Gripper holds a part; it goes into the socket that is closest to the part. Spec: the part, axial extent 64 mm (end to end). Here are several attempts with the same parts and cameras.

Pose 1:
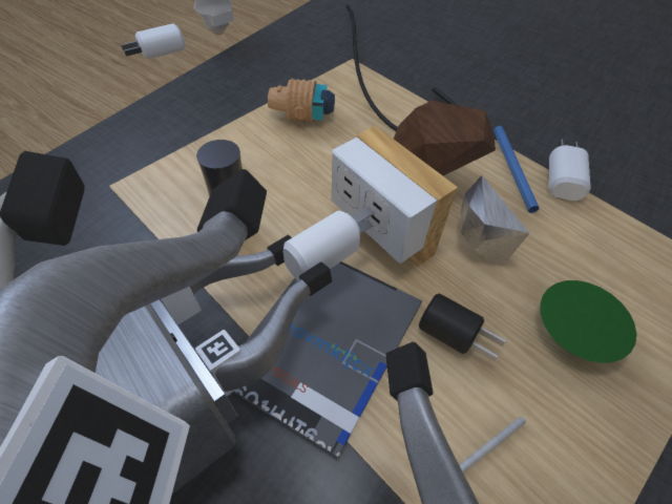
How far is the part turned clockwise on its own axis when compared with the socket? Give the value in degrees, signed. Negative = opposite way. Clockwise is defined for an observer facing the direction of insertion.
0.0
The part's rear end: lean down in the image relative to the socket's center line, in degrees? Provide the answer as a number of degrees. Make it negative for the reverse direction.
0.1
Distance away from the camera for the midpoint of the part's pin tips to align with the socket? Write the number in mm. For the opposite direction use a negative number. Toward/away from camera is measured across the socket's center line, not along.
0.0
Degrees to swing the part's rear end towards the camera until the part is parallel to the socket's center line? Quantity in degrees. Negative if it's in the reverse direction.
-0.1
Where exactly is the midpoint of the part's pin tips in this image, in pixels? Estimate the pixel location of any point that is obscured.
(370, 216)
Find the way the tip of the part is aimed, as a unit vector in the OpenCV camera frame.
[0.77, -0.50, 0.39]

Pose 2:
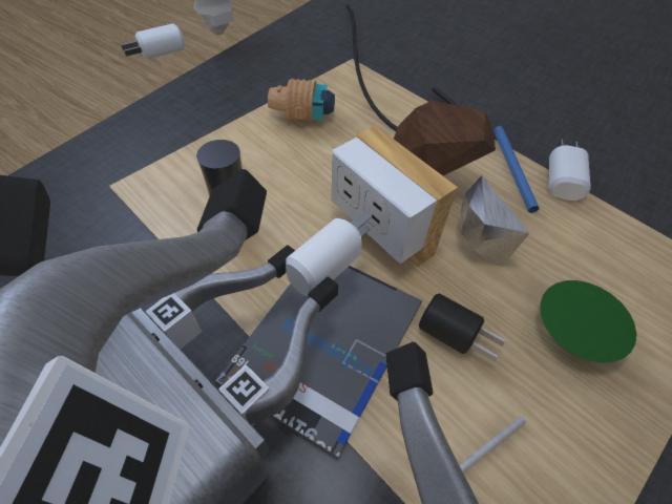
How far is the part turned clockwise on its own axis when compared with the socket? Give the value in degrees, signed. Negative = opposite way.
0.0
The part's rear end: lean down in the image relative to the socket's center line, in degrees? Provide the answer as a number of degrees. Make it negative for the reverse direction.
7.1
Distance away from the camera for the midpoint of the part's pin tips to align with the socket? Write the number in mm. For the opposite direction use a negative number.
4.1
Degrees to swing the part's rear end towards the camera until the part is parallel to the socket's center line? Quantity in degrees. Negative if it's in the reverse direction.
-4.1
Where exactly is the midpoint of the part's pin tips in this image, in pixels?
(367, 220)
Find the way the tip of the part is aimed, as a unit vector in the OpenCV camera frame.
[0.68, -0.58, 0.45]

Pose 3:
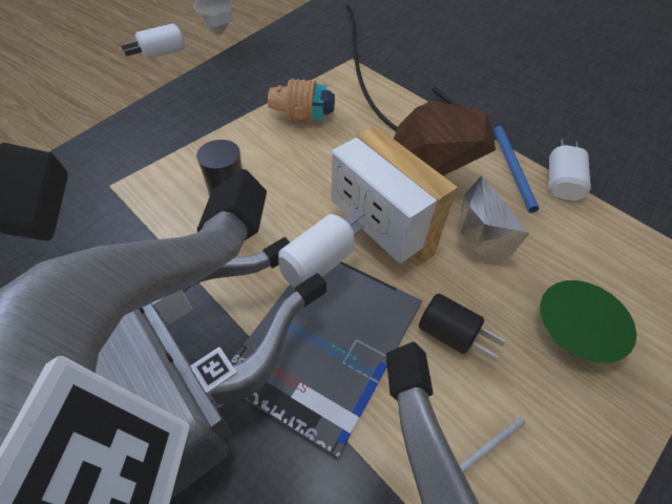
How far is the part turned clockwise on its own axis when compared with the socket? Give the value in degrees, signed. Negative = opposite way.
-1.2
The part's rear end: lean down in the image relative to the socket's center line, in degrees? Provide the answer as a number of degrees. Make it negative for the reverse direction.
5.0
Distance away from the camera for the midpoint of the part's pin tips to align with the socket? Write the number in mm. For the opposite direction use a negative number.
-1.3
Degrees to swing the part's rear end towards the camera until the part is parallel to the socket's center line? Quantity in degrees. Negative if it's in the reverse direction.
-3.8
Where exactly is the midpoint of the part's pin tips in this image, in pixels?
(361, 217)
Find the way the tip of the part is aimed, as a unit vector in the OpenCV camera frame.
[0.70, -0.56, 0.45]

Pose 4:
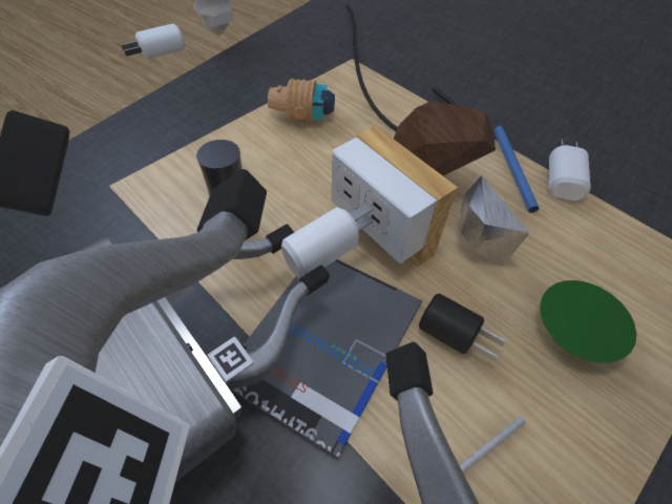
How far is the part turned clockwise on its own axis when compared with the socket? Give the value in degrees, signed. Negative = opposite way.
-0.1
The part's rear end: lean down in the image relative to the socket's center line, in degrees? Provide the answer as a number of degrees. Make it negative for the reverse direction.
0.0
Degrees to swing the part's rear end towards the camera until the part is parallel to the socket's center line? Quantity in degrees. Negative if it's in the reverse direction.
6.2
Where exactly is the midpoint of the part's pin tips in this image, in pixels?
(371, 212)
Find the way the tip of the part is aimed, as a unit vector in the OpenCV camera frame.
[0.81, -0.52, 0.29]

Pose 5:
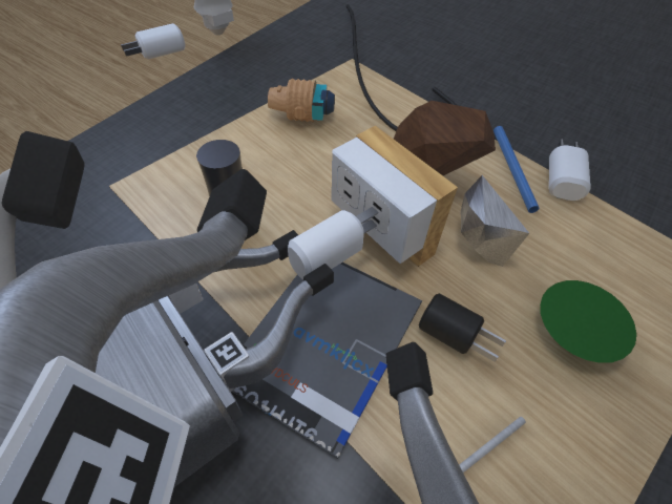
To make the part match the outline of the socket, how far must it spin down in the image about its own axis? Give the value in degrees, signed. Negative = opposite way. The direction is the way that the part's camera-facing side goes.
1.1
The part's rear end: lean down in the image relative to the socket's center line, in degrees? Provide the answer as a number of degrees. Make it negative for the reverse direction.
-0.8
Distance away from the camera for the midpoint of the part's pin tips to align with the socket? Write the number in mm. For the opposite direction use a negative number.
-2.5
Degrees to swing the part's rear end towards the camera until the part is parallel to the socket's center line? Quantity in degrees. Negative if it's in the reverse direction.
0.9
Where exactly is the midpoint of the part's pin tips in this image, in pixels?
(374, 216)
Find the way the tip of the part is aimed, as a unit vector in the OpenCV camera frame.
[0.79, -0.49, 0.38]

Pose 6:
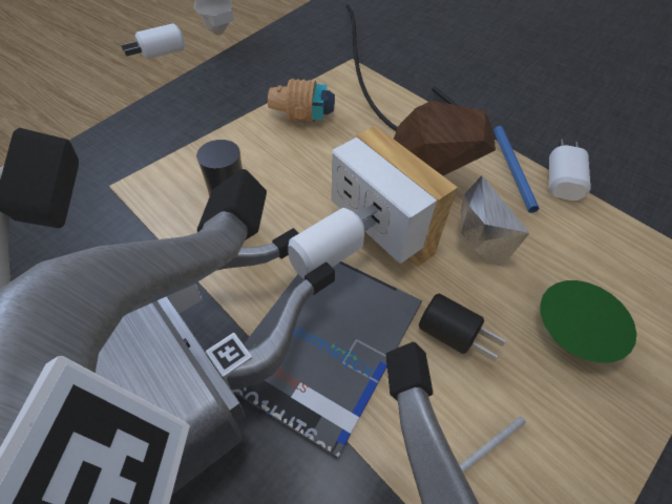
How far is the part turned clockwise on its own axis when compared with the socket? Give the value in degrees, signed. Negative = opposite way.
0.0
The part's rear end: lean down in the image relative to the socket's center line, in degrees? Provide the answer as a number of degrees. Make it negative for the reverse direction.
0.0
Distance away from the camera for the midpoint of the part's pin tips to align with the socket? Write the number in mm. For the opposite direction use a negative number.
0.0
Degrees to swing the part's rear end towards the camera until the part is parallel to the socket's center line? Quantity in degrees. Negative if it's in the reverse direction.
0.0
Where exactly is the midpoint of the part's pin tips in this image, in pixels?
(374, 213)
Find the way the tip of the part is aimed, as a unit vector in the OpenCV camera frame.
[0.77, -0.50, 0.39]
